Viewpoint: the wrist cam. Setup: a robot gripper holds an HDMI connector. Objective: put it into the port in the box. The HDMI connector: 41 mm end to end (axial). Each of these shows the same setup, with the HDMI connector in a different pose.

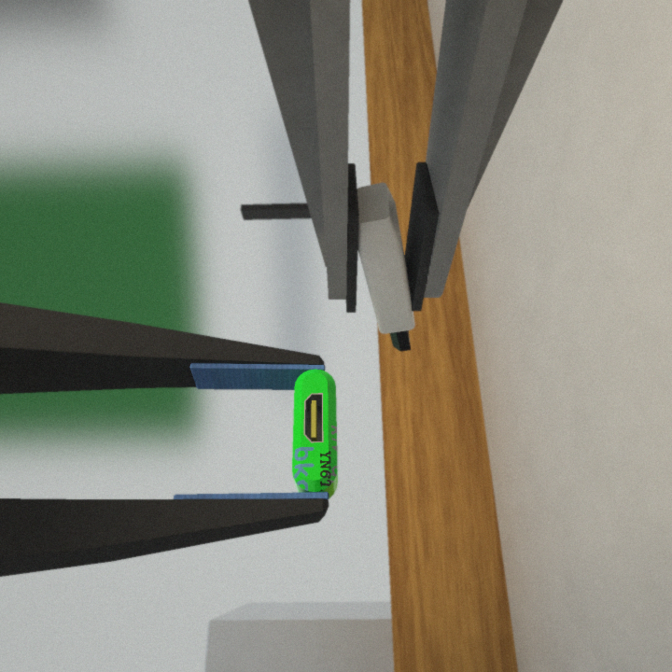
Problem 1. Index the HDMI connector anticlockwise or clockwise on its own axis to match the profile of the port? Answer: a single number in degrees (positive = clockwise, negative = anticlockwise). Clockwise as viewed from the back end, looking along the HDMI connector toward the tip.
0
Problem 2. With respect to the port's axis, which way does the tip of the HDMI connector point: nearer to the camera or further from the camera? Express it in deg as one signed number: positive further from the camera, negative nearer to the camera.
-8
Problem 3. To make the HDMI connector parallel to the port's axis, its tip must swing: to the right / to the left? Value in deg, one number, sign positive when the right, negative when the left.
-14
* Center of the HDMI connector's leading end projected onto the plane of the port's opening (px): (392, 367)

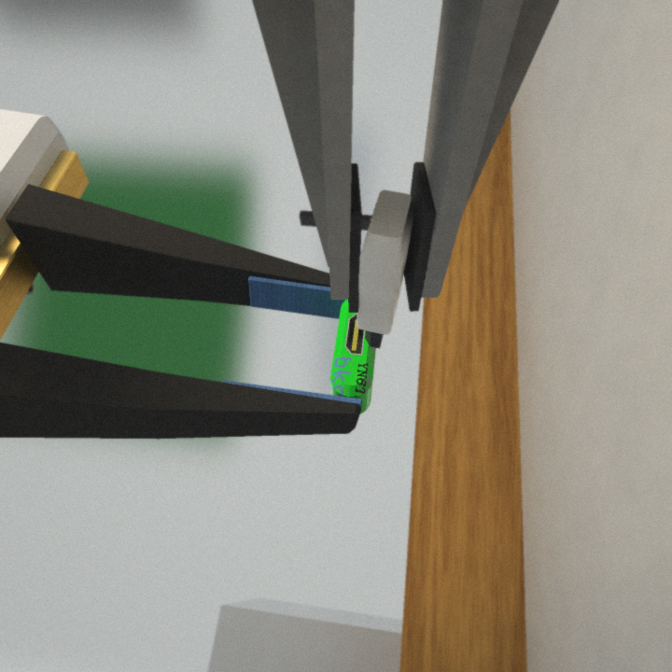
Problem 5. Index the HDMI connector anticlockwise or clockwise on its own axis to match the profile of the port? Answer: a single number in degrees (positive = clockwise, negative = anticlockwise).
-7
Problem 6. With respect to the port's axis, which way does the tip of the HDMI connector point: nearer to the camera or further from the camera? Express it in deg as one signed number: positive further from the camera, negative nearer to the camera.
2
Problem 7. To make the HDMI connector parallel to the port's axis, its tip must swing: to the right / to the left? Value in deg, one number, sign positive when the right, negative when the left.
1
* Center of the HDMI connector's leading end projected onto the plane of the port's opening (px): (374, 355)

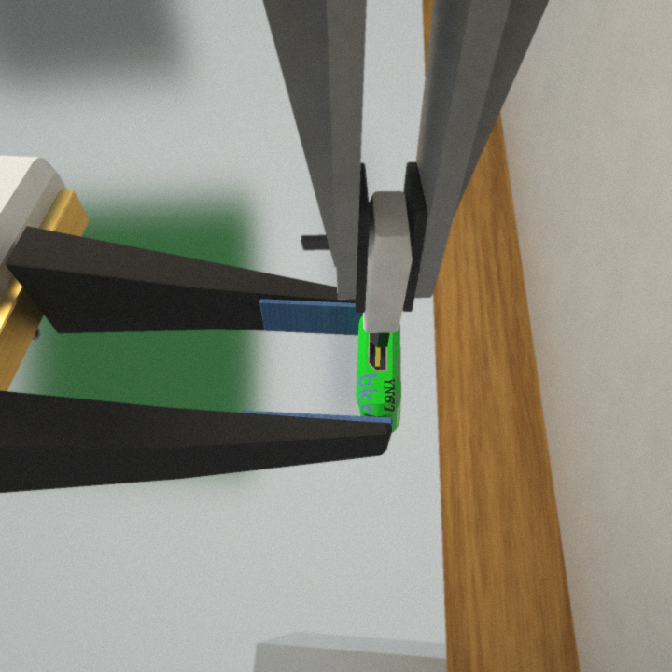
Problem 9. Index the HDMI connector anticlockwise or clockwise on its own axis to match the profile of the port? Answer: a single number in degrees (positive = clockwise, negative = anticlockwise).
4
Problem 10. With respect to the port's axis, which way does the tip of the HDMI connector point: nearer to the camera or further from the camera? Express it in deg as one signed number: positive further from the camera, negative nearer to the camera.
4
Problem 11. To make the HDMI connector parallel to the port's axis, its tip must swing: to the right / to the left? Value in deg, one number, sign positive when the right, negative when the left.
5
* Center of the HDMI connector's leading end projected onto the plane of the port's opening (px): (377, 348)

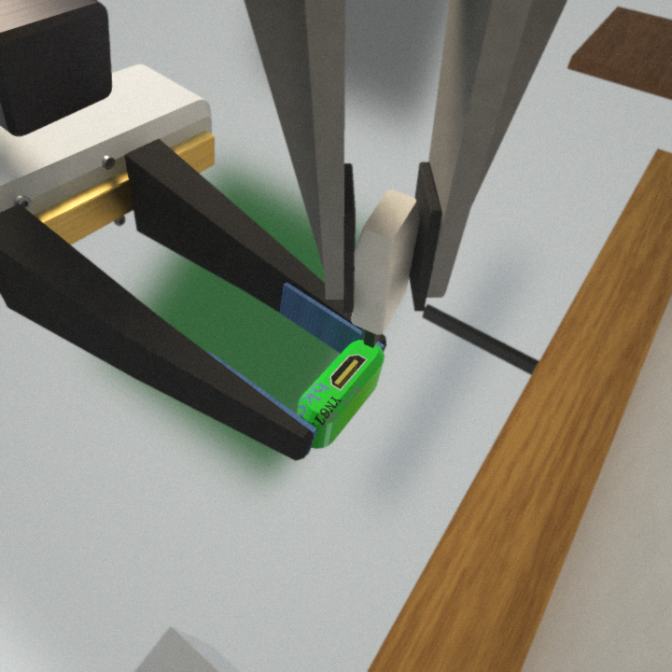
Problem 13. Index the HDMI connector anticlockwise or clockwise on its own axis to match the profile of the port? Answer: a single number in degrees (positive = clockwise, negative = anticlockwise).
7
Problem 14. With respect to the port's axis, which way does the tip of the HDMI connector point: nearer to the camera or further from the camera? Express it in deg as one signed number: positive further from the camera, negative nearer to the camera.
11
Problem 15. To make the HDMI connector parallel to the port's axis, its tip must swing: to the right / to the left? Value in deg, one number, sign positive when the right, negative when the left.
-4
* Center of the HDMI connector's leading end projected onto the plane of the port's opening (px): (365, 373)

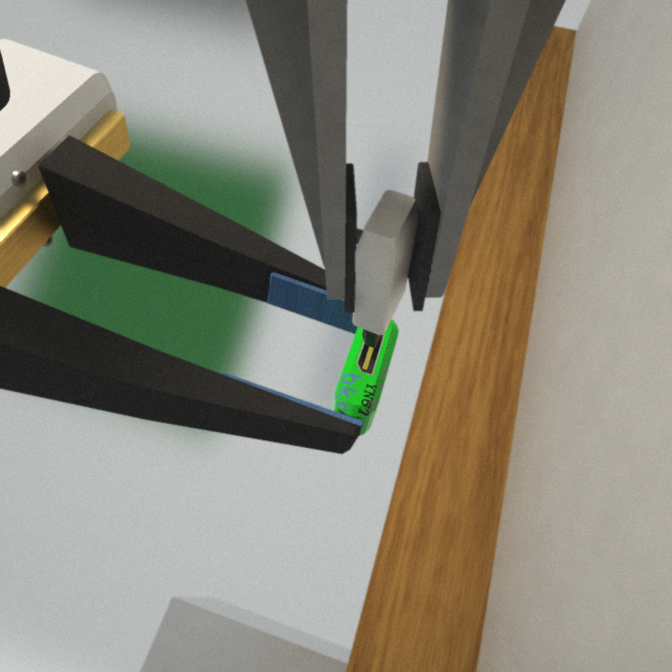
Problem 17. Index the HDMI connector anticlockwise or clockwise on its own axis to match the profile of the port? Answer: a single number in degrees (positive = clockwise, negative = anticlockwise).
-8
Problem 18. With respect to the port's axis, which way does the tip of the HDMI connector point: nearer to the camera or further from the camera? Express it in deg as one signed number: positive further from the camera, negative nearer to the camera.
4
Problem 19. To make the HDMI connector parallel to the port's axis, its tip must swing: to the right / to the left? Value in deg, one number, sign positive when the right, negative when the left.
-4
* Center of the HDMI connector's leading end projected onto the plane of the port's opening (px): (370, 351)

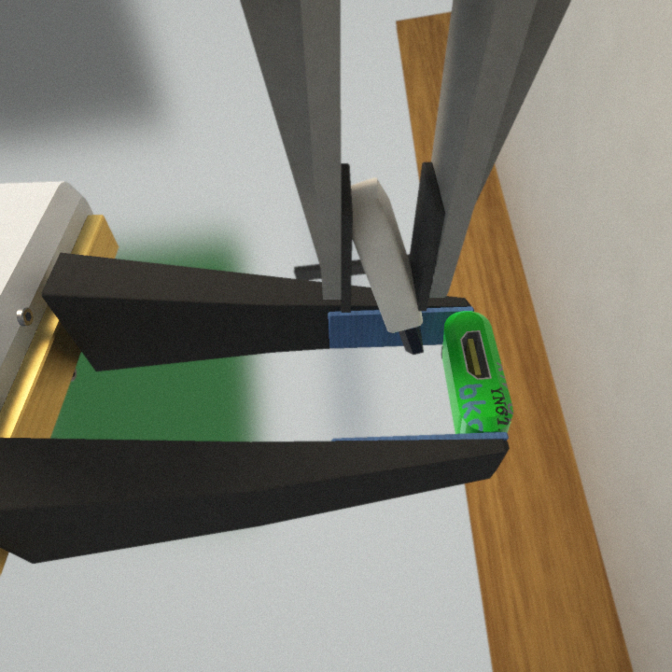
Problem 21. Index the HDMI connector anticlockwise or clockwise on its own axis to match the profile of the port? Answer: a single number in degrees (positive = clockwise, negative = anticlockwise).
0
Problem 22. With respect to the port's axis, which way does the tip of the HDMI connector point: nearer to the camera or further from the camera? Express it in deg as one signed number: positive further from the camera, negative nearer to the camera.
-11
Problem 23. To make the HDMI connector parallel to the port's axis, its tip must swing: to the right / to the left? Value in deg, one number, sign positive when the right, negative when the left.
-15
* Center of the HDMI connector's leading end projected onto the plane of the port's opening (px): (413, 341)

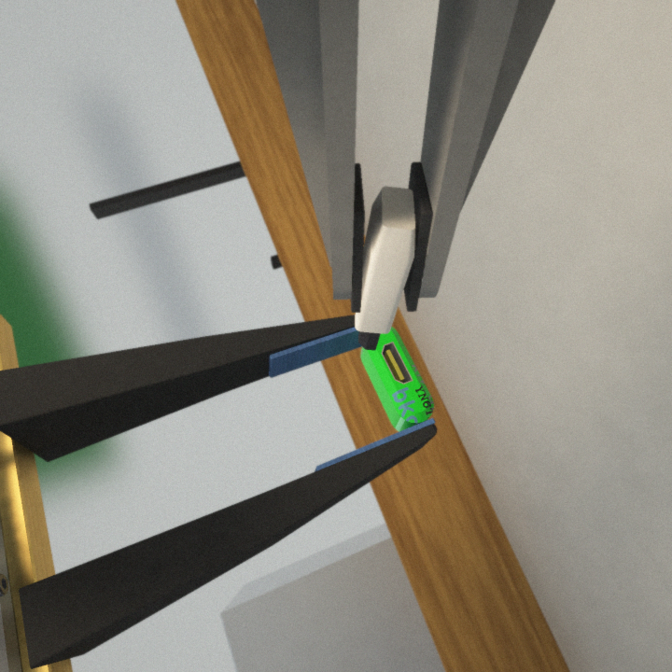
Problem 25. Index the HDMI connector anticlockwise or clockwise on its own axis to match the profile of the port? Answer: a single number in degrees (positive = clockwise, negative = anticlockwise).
-26
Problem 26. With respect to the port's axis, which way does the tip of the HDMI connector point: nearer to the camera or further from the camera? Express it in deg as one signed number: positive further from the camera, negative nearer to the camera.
-10
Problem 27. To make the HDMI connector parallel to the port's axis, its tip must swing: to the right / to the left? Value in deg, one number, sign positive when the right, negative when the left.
2
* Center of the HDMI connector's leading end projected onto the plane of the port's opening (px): (359, 370)

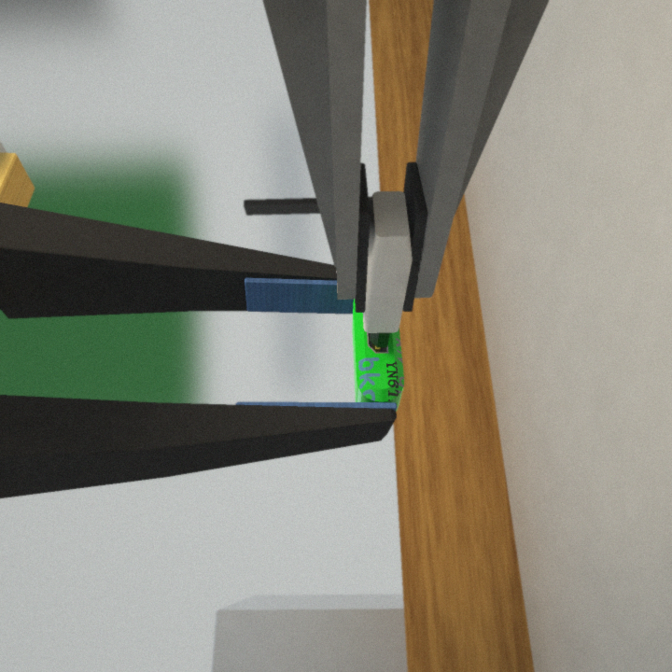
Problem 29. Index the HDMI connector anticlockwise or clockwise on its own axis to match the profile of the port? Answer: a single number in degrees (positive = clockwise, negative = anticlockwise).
0
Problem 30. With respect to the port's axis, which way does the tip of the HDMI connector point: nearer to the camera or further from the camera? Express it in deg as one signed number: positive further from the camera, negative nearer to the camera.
0
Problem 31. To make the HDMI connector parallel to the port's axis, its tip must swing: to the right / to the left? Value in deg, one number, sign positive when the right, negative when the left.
0
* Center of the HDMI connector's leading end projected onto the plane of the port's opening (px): (376, 329)
